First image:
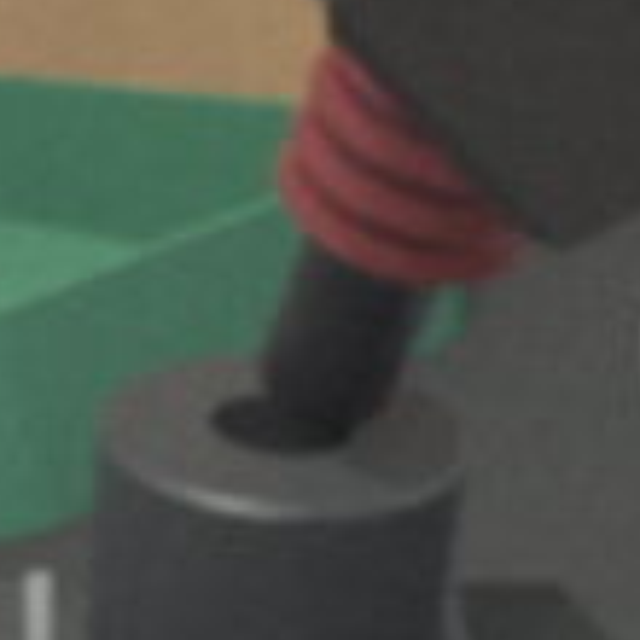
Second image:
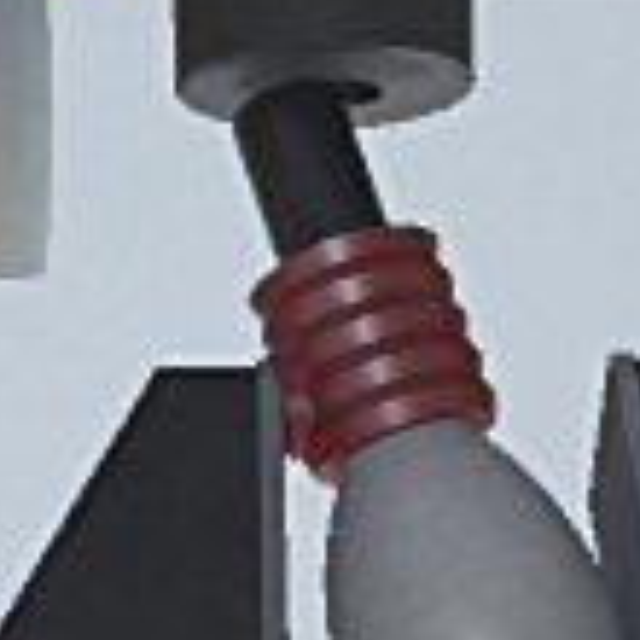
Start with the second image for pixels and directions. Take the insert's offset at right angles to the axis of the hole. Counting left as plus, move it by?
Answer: -2.3 mm

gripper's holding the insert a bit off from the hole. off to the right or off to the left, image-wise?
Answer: to the left

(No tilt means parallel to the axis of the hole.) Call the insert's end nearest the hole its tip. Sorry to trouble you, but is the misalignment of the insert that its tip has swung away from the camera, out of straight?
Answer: Yes

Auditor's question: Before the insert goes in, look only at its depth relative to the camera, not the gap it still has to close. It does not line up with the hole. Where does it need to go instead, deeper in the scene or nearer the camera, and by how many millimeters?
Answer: Deeper in the scene, 1.9 mm

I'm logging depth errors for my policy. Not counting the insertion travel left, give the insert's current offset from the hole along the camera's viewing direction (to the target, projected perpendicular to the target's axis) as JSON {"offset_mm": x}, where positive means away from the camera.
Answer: {"offset_mm": -1.9}

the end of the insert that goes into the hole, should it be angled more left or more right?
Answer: right
